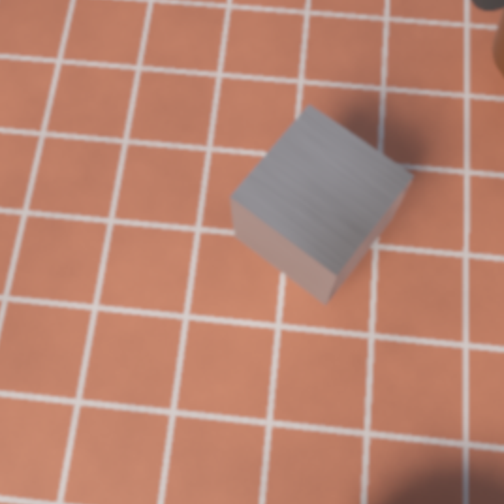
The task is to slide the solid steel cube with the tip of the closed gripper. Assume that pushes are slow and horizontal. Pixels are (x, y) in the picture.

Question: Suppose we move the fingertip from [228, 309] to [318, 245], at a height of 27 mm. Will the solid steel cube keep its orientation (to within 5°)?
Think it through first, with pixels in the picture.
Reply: In the picture, it goes mostly right.
The center of mass is at [317, 208].
The push's line passes below the center of mass.
Pushing right, below the center of mass, turns it counterclockwise.
Answer: No.
